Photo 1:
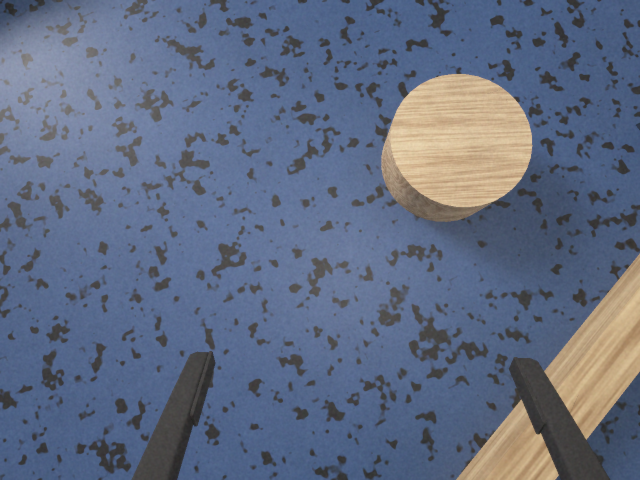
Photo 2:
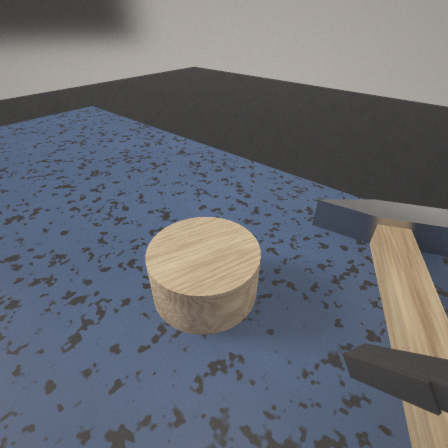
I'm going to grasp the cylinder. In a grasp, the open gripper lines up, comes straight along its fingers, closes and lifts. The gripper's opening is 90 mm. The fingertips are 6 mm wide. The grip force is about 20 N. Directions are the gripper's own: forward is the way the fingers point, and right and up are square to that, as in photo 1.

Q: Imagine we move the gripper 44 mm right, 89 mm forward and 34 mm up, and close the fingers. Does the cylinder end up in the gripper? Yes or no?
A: Yes

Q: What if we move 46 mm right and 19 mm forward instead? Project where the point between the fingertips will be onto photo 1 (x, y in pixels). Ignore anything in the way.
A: (494, 315)

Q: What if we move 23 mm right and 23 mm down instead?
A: (425, 404)

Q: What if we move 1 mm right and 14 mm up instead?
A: (366, 327)

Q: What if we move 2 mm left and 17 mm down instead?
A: (351, 391)

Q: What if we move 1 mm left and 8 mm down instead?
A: (357, 377)

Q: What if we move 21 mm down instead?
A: (358, 398)

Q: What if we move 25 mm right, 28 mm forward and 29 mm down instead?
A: (415, 347)

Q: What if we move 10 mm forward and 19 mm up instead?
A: (362, 290)
